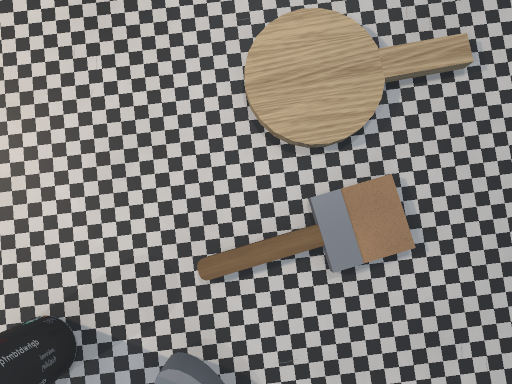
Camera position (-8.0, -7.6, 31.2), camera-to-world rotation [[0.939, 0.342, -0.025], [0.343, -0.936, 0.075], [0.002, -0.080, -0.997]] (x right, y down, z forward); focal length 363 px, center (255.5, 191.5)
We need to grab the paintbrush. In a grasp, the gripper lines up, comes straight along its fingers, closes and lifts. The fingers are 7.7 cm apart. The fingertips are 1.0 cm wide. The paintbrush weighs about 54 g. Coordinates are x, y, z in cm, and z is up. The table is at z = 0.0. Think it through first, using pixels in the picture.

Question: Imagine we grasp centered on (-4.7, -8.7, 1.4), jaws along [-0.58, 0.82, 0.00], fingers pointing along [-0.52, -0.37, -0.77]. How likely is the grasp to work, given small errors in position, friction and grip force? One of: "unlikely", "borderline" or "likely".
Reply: Open fingertips: (275, 202) and (301, 294)
Their height above the table: 1.4 cm
Way in: clear.
The fingers overlap it by 0.1 cm from their tips.
They meet a corner or a slope.
That's too steep for friction to hold.
Answer: unlikely
